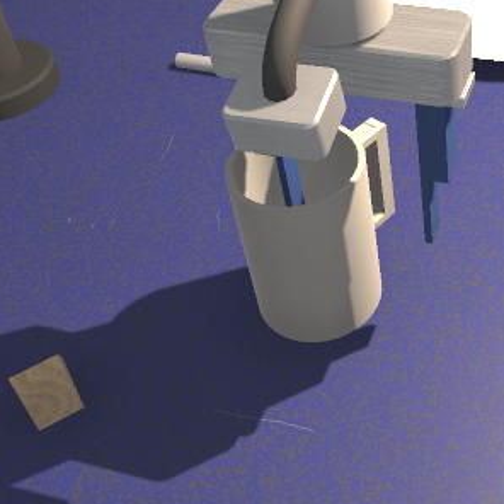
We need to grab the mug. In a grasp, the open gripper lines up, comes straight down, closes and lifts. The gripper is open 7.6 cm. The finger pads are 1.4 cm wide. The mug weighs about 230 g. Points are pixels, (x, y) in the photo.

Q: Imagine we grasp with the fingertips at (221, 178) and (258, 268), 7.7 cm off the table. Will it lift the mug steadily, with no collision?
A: No.
